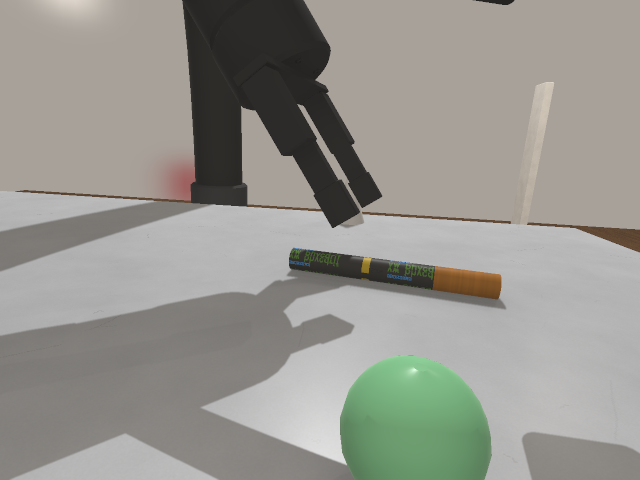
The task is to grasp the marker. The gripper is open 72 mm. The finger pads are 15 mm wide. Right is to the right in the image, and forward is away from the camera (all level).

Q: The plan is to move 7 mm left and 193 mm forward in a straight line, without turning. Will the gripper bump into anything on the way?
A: Yes.
